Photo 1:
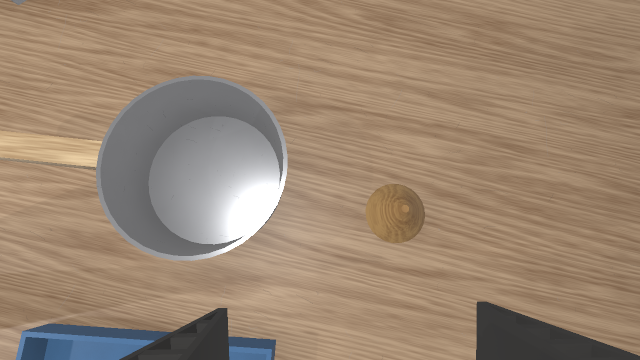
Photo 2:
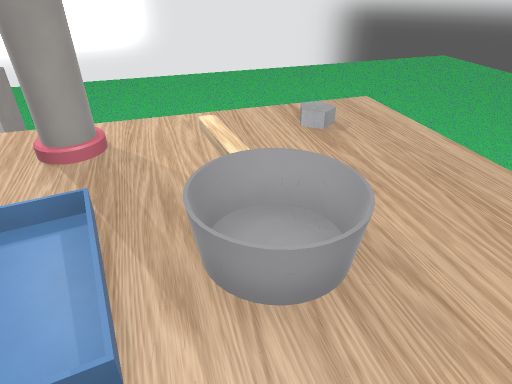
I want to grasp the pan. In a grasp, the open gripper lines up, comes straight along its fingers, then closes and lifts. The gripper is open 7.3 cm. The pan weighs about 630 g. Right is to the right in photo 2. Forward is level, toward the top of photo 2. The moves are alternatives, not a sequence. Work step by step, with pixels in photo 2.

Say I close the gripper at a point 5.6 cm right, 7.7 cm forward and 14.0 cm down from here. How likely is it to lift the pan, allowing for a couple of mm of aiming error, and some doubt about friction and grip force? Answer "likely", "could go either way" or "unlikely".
Open fingertips: (298, 195) and (376, 255)
Their height above the table: 7.4 cm
Way in: clear.
Between the pads: nothing. They close 1.0 cm short of it.
Answer: unlikely

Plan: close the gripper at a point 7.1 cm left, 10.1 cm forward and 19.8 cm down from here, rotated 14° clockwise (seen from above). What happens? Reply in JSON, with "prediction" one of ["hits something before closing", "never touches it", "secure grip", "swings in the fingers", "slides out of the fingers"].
Open fingertips: (154, 235) and (161, 298)
Their height above the table: 1.6 cm
Way in: clear.
Between the pads: nothing. They close 2.4 cm to the side of it.
Answer: {"prediction": "never touches it"}
